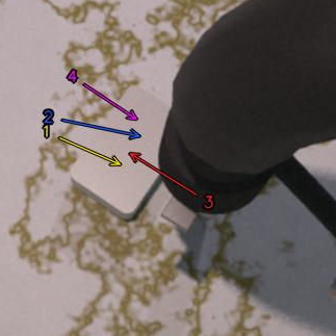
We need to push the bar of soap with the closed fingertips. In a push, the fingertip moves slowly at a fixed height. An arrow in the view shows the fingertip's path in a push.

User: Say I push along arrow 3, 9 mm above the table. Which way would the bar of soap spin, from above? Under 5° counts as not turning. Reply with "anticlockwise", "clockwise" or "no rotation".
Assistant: no rotation
